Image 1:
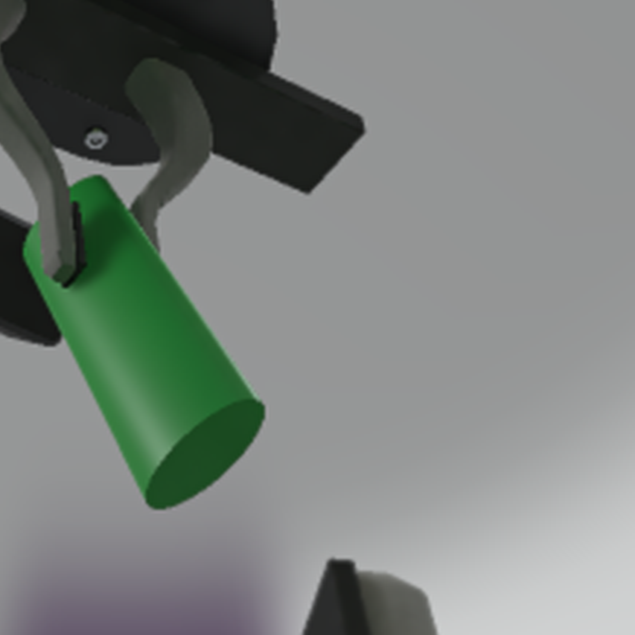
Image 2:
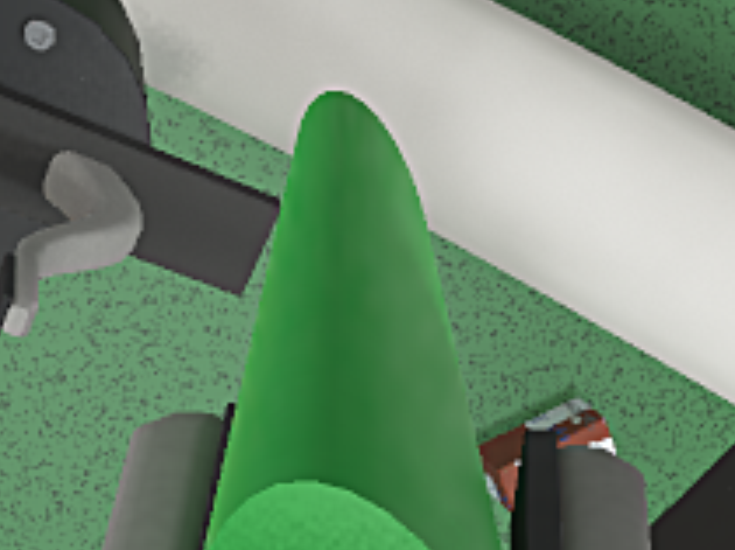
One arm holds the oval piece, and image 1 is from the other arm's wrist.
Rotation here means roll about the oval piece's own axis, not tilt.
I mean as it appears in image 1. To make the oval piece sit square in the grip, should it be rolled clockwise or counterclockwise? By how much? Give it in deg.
20 deg counterclockwise

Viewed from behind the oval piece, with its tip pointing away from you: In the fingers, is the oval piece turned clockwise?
No

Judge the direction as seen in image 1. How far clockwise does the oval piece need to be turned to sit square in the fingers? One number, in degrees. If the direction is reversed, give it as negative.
-20

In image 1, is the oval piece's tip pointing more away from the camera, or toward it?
Toward

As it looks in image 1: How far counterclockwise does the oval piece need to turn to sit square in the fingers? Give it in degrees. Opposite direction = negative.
+20
